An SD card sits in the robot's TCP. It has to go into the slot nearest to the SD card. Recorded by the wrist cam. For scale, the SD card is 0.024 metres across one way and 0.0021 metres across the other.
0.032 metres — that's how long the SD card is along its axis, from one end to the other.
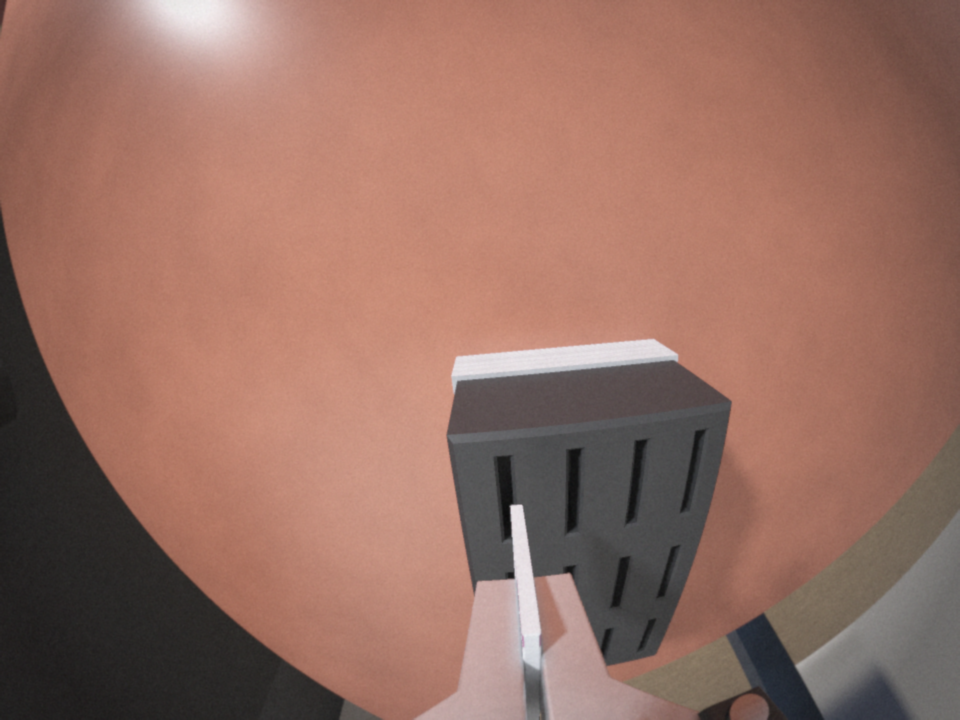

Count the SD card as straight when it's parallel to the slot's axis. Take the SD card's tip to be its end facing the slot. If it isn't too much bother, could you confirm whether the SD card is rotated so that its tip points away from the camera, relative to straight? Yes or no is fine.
Yes
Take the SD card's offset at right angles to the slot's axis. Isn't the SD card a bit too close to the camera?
No
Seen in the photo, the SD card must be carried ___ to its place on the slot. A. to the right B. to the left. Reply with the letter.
B
